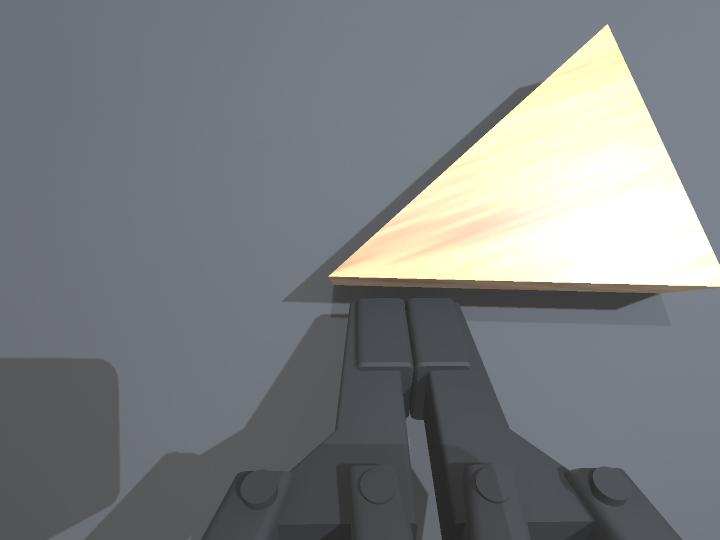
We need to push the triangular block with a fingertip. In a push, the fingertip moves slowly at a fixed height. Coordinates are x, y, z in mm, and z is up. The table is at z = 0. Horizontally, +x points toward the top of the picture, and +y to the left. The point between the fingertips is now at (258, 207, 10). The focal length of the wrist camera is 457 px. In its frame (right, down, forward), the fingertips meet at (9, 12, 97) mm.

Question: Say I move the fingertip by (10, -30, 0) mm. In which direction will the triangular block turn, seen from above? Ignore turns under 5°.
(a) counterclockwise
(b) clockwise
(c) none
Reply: c

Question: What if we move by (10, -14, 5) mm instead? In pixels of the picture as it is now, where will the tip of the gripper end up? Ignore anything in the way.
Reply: (472, 275)
